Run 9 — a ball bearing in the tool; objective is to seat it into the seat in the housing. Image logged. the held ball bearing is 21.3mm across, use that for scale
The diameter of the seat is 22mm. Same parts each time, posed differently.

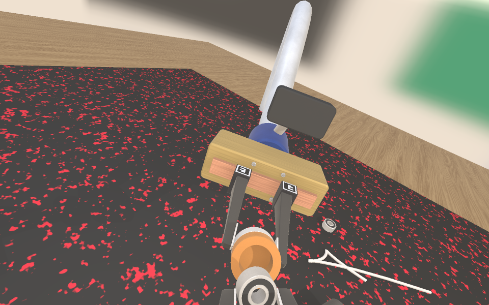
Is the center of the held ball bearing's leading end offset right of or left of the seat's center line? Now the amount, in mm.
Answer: Left, 3.6 mm

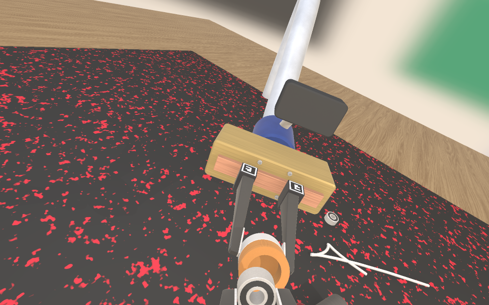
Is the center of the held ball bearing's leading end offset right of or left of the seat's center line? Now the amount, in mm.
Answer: Left, 6.4 mm

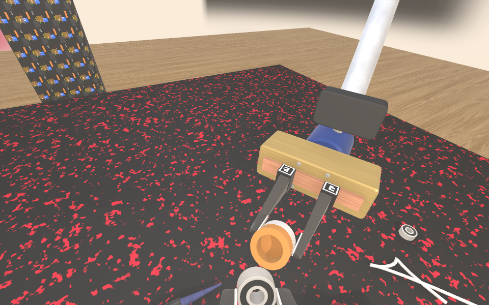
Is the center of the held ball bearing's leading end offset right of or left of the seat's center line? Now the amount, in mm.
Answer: Right, 7.4 mm

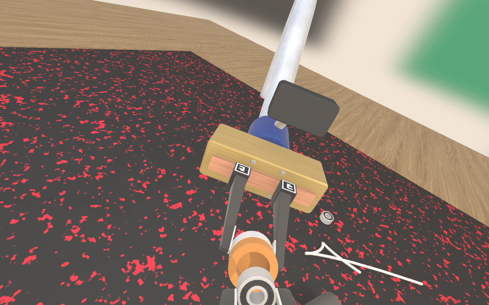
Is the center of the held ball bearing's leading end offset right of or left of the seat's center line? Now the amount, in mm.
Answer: 0.0 mm

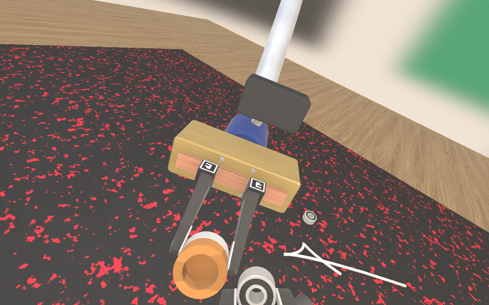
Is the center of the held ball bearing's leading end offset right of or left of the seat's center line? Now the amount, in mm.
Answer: Right, 33.6 mm

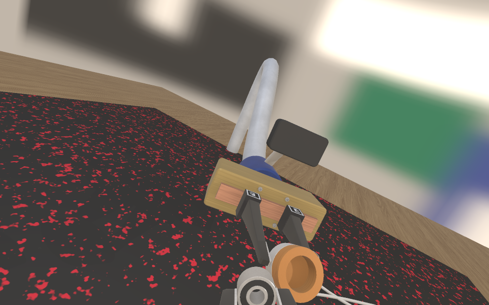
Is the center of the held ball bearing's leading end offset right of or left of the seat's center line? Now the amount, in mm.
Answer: Left, 34.2 mm

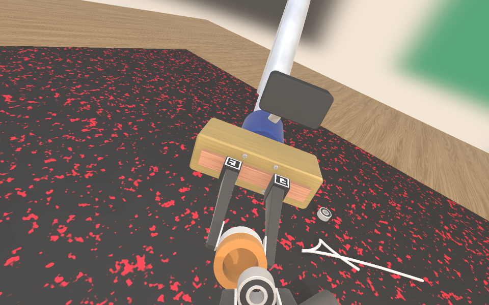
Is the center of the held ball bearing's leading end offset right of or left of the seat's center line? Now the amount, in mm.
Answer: Right, 8.0 mm

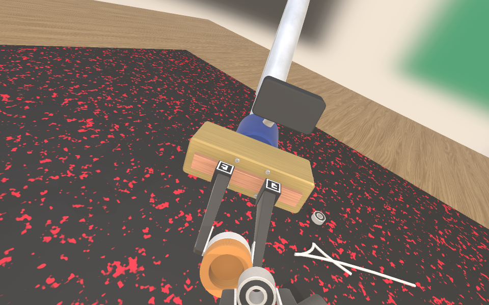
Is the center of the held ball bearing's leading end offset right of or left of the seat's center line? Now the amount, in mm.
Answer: Right, 17.6 mm
